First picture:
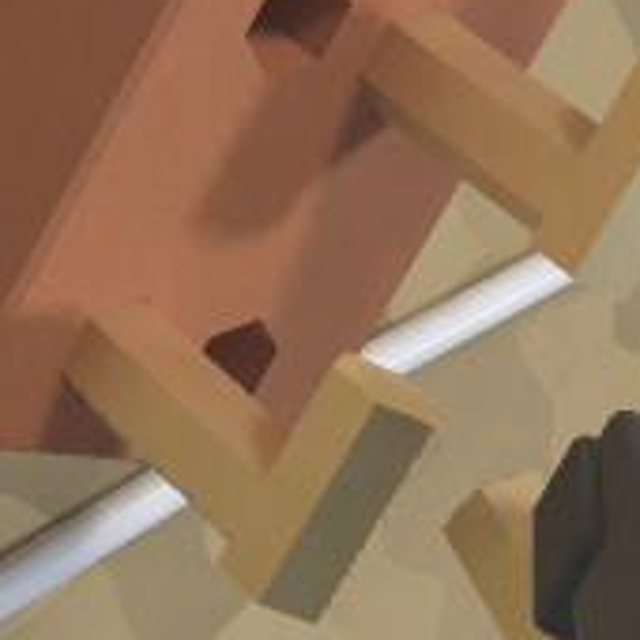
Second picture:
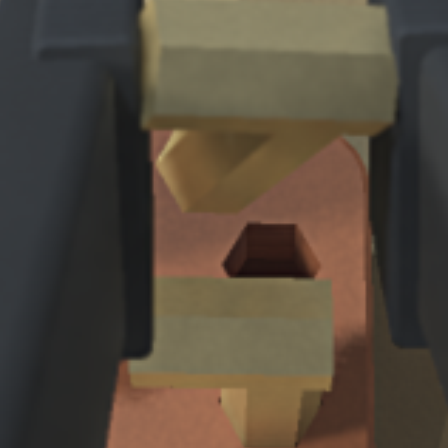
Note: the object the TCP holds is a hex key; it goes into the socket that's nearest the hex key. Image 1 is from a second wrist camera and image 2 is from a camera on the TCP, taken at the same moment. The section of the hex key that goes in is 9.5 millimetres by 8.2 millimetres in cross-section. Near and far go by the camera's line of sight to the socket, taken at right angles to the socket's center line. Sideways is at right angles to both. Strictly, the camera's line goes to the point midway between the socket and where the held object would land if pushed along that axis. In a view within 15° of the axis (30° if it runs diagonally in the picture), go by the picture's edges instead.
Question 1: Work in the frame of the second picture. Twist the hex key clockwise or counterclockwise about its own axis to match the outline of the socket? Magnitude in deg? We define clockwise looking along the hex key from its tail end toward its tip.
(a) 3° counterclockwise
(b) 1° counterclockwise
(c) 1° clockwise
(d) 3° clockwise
d
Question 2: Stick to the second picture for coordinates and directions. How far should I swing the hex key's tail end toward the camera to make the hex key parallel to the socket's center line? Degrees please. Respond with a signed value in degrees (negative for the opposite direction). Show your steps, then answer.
Tip at (207, 166)
30 mm back along its center line: (298, 85)
If it were straight, that would be at (203, 22)
The difference has a component of 54.4 px toward the camera
At about 12.65 px/mm, that's 54.4 / 12.65 = 4.3 mm
Its tail end leans asin(4.3 / 30) = 8° that way, so its tip points away from the camera
=> -8
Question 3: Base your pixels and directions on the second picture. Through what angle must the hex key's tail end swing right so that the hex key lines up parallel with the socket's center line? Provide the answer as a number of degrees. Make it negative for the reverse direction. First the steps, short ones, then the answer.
Tip at (207, 166)
30 mm back along its center line: (298, 85)
If it were straight, that would be at (203, 22)
The difference has a component of 95.7 px right
At about 13.71 px/mm, that's 95.7 / 13.71 = 7.0 mm
Its tail end leans asin(7.0 / 30) = 13° that way, so its tip points left
=> -13
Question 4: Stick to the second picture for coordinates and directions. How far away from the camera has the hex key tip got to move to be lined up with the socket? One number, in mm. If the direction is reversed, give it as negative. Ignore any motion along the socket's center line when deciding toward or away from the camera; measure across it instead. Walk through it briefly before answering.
The second picture: tip at (207, 166), socket at (271, 265)
The first picture: tip at (495, 508), socket at (230, 369)
Let g be the gap along the axis, d the offset away from the second picture's camera, and s the offset to the right in the second picture
s ≈ -6.0 mm
In the second picture it looks 8.0 mm out along the axis: 0.3 g + 0.95 d + 0.05 s = 8.0
In the first picture it looks 21.2 mm out along the axis: 0.81 g + 0.55 d + 0.22 s = 21.2
Solving: g = 27.8 mm, d = -0.1 mm
=> 0.1
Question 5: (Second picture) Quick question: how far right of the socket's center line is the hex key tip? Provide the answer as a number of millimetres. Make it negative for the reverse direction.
-6.0
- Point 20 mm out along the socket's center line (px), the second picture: (275, 197)
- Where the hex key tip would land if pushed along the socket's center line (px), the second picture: (210, 266)
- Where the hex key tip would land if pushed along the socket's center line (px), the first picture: (264, 307)
